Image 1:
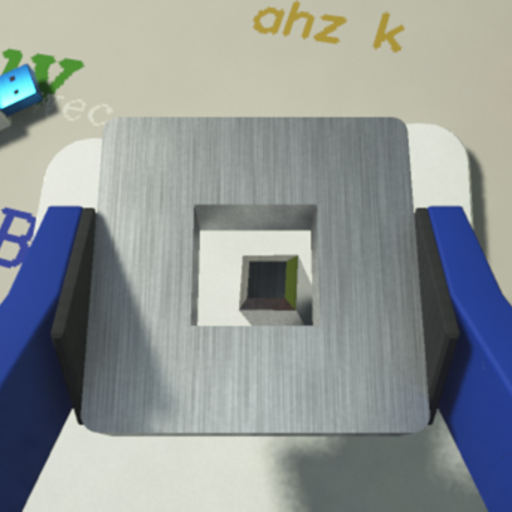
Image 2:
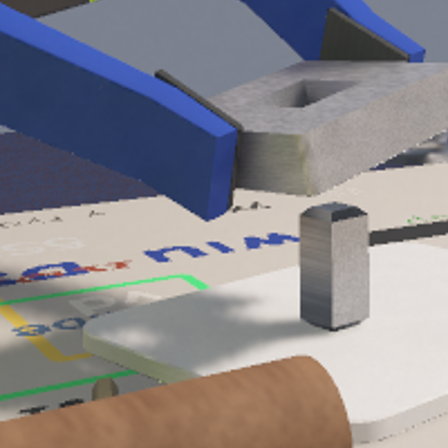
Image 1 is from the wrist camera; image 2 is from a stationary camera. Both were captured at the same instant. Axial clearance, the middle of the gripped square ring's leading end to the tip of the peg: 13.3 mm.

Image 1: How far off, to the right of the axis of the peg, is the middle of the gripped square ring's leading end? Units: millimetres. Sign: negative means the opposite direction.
+0.4
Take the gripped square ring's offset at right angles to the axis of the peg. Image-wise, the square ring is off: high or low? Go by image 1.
Low
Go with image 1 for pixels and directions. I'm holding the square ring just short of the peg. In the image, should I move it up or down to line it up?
up
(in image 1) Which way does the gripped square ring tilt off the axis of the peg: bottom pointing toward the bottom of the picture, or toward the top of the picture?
Up
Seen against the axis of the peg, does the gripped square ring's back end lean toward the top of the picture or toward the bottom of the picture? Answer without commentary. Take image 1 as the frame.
Down
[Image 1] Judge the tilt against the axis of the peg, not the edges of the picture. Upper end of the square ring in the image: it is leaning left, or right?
right
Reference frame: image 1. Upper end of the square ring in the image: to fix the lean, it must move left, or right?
left
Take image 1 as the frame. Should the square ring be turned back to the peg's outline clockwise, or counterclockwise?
clockwise
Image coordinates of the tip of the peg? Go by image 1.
[266, 279]
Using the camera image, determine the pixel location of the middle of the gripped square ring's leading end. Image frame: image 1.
[255, 284]
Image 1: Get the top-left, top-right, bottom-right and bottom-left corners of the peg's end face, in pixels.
[249, 261], [286, 260], [285, 298], [246, 297]
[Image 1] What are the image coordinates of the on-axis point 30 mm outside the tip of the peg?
[232, 223]
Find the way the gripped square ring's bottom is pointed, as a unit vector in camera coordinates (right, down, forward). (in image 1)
[0.00, 0.33, 0.94]
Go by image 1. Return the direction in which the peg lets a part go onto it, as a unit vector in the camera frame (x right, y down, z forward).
[0.20, 0.38, 0.90]
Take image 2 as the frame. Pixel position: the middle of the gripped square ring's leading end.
[315, 149]
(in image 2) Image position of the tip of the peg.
[333, 206]
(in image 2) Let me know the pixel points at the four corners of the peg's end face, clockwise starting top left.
[310, 206], [334, 201], [356, 206], [332, 211]
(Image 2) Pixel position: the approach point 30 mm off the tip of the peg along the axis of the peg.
[331, 82]
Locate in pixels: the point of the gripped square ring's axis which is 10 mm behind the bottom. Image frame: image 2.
[306, 110]
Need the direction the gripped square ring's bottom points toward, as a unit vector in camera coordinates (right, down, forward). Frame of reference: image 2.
[0.15, 0.94, 0.30]
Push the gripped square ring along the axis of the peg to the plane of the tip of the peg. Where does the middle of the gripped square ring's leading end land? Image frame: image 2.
[316, 203]
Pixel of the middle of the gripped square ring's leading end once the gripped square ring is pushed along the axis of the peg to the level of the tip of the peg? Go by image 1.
[268, 304]
